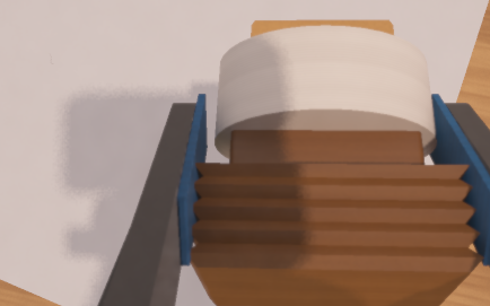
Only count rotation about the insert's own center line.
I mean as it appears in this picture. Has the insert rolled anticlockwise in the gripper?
Yes
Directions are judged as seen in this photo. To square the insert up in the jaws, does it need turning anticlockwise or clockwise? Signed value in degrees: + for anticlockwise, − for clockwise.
-3
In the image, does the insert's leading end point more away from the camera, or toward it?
Away
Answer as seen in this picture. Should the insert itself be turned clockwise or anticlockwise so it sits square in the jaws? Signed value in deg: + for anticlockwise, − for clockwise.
-3
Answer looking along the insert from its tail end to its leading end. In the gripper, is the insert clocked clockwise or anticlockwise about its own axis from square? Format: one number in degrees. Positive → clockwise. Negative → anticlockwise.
-3
